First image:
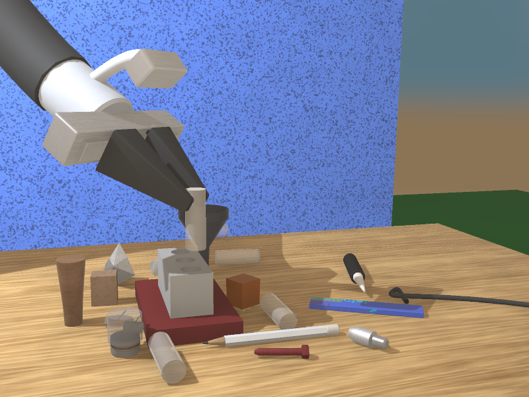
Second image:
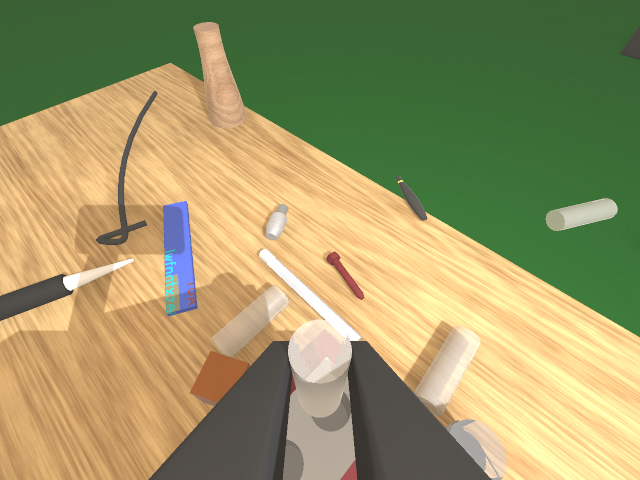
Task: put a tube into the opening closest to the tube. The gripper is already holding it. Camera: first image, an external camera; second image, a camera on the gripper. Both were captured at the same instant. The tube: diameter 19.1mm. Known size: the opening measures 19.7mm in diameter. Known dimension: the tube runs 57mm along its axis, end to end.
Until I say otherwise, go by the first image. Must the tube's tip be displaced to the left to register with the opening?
yes
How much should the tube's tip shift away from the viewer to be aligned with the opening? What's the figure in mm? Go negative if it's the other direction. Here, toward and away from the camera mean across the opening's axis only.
-3
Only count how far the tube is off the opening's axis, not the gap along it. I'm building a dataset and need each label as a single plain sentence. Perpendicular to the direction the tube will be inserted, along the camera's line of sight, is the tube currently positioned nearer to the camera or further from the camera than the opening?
It is positioned further from the camera.
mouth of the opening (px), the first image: (190, 269)
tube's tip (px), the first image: (195, 249)
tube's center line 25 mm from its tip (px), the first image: (195, 223)
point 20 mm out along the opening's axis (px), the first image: (190, 248)
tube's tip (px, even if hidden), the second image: (320, 393)
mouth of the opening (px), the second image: (330, 407)
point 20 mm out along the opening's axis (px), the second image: (331, 398)
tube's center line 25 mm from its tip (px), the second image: (320, 378)
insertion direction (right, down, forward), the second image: [0.00, 0.61, 0.79]
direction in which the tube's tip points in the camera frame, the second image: [0.00, 0.61, 0.79]
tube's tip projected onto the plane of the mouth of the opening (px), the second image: (320, 402)
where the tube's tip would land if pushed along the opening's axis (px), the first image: (196, 268)
